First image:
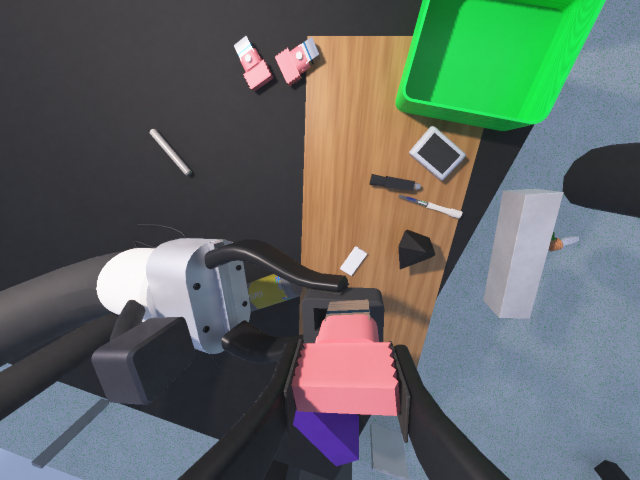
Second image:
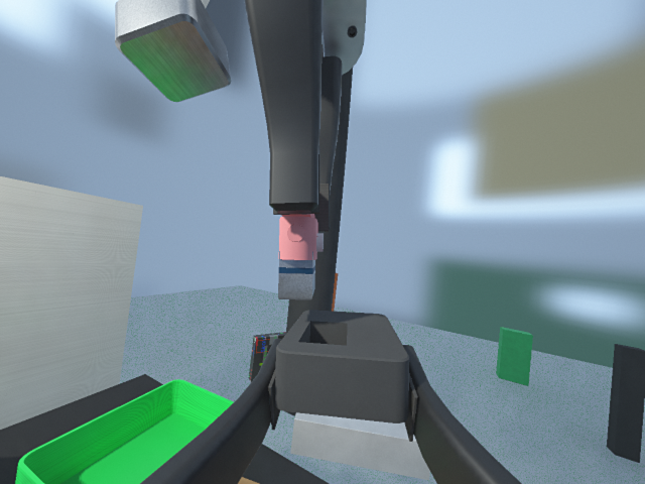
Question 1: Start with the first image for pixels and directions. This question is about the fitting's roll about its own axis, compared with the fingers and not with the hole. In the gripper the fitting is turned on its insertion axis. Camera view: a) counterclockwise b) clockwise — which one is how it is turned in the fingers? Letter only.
a

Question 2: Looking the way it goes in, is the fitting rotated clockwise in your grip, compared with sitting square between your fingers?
No

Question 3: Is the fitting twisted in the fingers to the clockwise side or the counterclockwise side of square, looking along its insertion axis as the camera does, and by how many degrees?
the counterclockwise side, 6 degrees

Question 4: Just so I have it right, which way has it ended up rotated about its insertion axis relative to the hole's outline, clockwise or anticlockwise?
Anticlockwise

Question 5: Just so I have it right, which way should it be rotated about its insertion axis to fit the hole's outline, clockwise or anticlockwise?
Clockwise

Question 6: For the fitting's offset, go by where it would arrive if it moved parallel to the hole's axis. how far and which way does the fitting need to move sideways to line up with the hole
8.3 mm left

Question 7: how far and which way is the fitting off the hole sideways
8.3 mm right

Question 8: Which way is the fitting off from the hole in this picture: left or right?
right

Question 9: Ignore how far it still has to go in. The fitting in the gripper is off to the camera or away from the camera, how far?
To the camera, 13.9 mm.

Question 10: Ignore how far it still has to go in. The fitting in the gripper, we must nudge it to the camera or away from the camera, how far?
Away from the camera, 13.9 mm.
